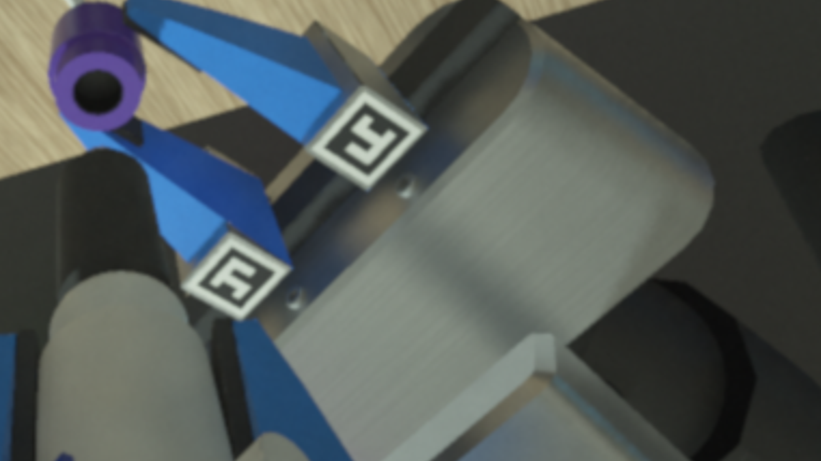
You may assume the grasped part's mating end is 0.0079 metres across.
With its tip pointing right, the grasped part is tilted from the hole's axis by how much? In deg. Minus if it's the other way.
-2
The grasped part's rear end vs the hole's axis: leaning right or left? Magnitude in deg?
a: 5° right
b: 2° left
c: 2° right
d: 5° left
c
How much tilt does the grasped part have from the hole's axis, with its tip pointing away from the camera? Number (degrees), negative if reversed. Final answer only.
1
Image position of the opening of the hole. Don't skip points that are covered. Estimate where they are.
(98, 92)
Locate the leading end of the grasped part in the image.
(101, 167)
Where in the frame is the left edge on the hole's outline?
(73, 93)
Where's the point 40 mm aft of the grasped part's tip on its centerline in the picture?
(122, 362)
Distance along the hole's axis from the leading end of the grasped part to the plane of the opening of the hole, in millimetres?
25.5 mm
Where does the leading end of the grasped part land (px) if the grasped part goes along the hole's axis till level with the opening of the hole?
(98, 93)
